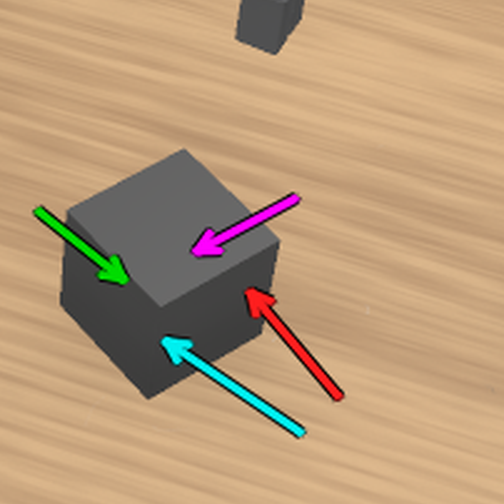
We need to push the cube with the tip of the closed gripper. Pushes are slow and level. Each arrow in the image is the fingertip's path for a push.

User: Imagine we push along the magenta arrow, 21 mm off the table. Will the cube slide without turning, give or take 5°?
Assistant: Yes.
